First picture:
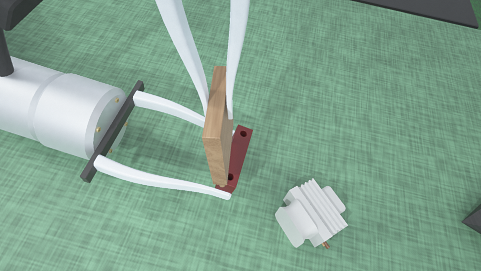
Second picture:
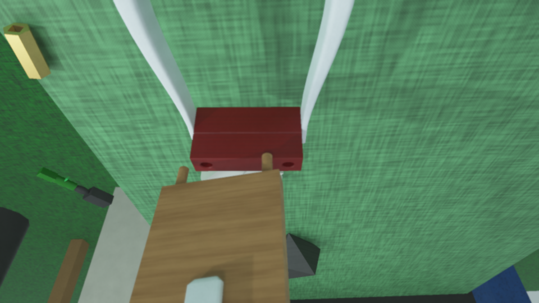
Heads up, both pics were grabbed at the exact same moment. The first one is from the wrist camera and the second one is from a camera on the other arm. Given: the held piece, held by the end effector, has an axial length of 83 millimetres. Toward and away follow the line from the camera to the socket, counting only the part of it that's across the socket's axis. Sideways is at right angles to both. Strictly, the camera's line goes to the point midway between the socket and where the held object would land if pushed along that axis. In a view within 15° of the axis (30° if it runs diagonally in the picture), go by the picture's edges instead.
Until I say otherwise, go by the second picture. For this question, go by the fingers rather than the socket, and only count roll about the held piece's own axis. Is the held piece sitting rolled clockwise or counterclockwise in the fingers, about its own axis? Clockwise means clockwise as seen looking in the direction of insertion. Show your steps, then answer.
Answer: Across its tip, its midline runs from [179, 169] to [271, 154]
Square in the fingers, that would run from [181, 172] to [270, 151]
So it's rolled about 6° clockwise
Answer: Clockwise

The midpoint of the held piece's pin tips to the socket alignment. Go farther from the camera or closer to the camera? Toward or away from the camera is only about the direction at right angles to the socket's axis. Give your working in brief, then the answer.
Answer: The second picture: tip at [224, 162], socket at [247, 165]
The first picture: tip at [225, 160], socket at [237, 154]
Let g be the gap along the axis, d the offset away from the second picture's camera, and s the offset to the right in the second picture
s ≈ -12.1 mm
In the second picture it looks -1.2 mm out along the axis: 0.89 g + 0.45 d + 0.02 s = -1.2
In the first picture it looks -6.4 mm across the axis (right is positive): 1.0 d - 0.07 s = -6.4
Solving: g = 2.6 mm, d = -7.2 mm
Answer: Farther

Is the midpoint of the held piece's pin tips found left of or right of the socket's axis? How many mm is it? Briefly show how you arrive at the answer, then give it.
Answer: Tip at [224, 162], socket at [247, 165]
Gap along the axis ≈ 2.5 mm
Pushed straight in, it lands at [225, 157]
Its miss has a component of 22.4 px left
Scale that way ≈ 1.85 px/mm
Offset = 22.4 / 1.85 = 12.1 mm
Answer: 12.1 mm left

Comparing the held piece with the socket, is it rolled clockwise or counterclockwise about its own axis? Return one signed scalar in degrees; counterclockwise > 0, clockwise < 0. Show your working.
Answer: Across its tip, its midline runs from [179, 169] to [271, 154]
Matched to the socket, that would run from [177, 163] to [272, 161]
So it's rolled about 11° counterclockwise
Answer: 11

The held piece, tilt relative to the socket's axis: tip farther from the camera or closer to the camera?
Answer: Farther

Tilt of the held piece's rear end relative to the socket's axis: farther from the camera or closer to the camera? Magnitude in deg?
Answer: 16° closer
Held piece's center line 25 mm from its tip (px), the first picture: [223, 145]
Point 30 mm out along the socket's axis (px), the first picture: [245, 139]
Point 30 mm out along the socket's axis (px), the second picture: [245, 217]
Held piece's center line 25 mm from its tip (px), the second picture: [220, 200]
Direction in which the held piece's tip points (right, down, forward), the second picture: [-0.02, -0.71, 0.71]
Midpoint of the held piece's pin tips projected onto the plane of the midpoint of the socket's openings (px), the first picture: [224, 161]
